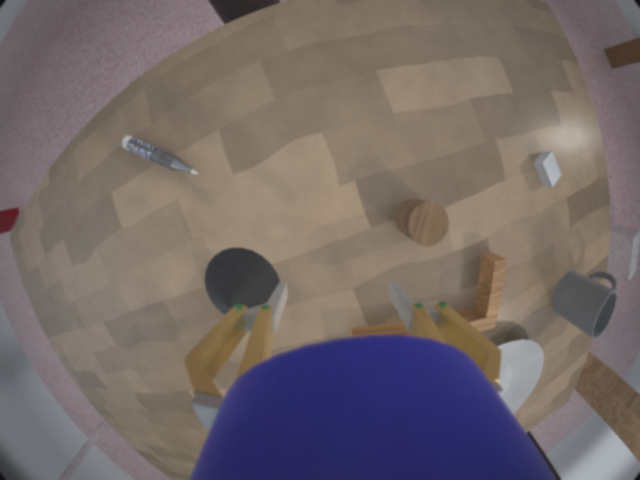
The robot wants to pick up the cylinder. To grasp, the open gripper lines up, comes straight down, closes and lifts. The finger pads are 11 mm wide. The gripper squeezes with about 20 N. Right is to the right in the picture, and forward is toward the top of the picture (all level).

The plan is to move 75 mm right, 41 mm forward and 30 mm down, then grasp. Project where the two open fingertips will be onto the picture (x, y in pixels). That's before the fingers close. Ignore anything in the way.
(388, 224) and (465, 226)

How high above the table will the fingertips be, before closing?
33 mm

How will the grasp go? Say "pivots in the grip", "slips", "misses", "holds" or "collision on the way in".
holds

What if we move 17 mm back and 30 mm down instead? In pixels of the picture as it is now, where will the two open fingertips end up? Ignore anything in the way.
(293, 293) and (378, 293)

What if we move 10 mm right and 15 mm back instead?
(302, 309) and (400, 307)
